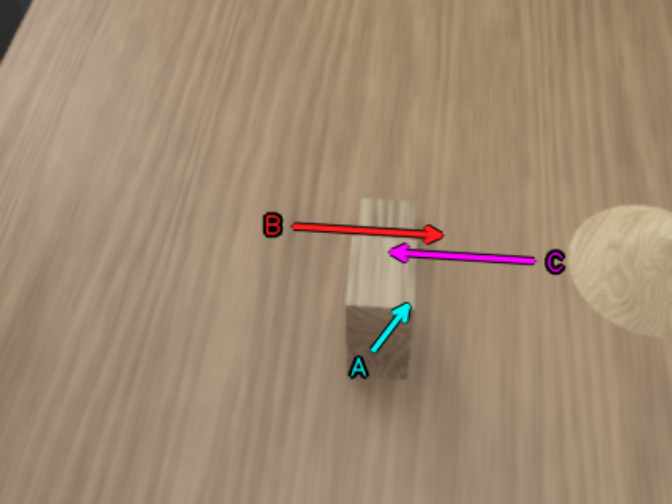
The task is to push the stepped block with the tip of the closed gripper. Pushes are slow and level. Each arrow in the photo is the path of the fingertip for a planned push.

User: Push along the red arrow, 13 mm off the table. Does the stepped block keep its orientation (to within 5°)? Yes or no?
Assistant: No
